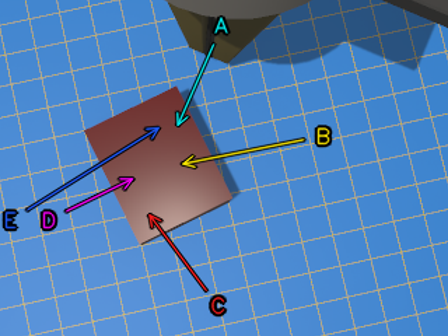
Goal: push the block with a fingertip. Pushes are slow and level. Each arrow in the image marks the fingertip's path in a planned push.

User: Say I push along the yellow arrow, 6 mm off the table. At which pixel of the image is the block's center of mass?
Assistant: (159, 168)

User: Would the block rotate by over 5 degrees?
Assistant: No
